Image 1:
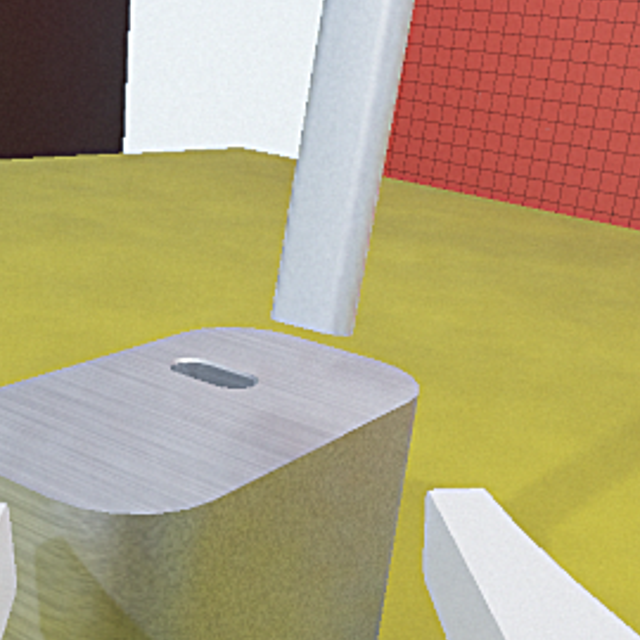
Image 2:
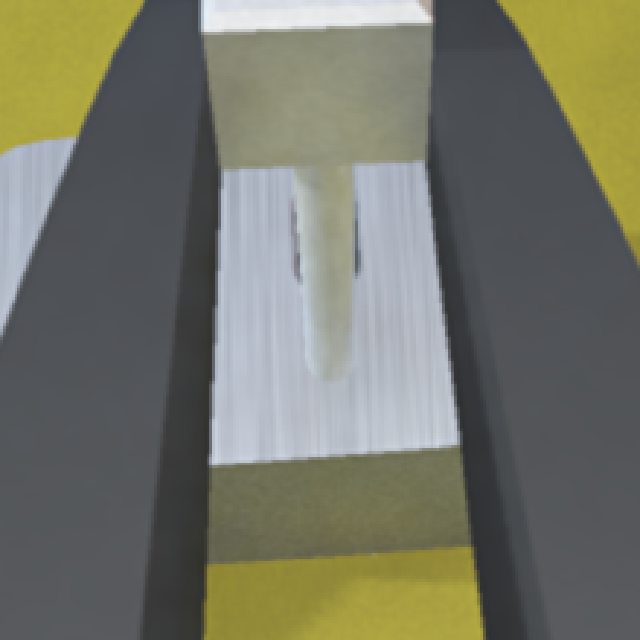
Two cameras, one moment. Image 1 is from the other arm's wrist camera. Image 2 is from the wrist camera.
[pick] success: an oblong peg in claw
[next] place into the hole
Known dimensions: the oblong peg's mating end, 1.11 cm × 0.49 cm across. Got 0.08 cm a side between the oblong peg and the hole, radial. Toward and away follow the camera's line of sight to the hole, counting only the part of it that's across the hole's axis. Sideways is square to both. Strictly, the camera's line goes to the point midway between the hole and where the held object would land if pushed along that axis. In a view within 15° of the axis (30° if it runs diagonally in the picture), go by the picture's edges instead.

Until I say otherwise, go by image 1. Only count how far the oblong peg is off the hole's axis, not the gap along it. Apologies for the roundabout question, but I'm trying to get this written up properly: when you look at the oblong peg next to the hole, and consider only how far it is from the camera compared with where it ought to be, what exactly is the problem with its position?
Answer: It's too close to the camera
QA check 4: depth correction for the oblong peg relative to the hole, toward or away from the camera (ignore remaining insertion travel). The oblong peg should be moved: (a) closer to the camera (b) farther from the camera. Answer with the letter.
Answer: b
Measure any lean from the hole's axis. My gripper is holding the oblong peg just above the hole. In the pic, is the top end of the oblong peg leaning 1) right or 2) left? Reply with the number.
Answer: 1
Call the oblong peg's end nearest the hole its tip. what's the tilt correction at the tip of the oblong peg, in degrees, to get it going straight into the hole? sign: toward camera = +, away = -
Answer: -7.4°
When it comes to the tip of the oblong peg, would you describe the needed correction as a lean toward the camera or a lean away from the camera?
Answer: Away
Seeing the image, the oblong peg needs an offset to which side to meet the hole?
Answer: The left
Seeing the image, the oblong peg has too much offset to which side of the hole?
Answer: The right
